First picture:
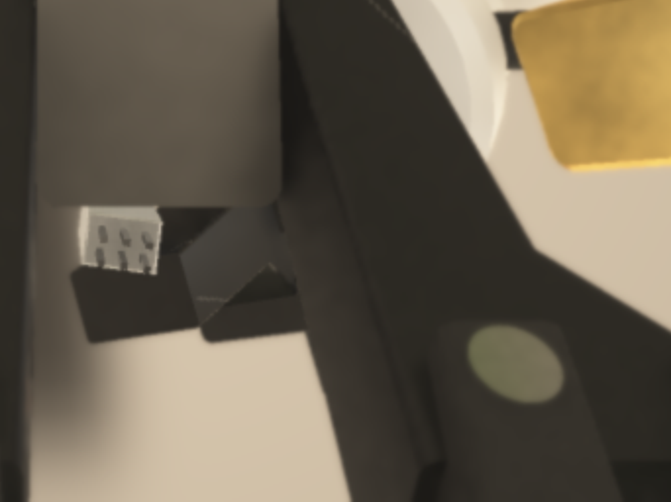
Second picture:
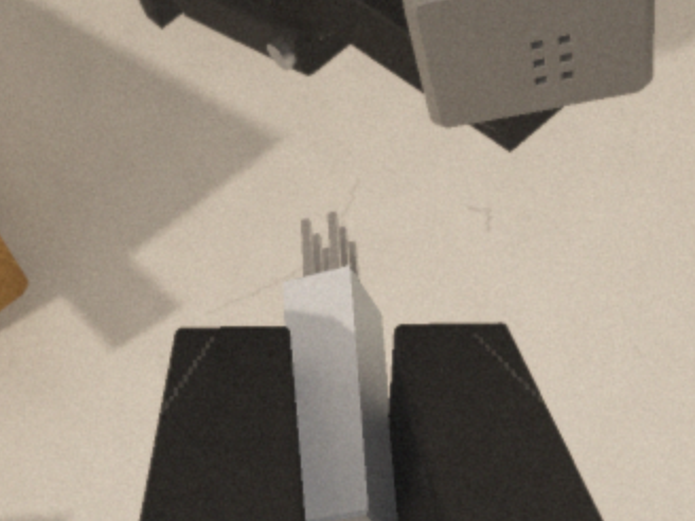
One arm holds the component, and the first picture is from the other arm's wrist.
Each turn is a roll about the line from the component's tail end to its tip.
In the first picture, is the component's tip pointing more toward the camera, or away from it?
toward
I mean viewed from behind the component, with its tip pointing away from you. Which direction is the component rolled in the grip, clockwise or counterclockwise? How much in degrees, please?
24° counterclockwise
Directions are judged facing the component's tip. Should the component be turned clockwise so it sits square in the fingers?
no
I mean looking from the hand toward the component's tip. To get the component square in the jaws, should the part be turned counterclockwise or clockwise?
clockwise
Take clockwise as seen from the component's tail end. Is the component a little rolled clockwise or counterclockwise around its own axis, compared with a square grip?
counterclockwise
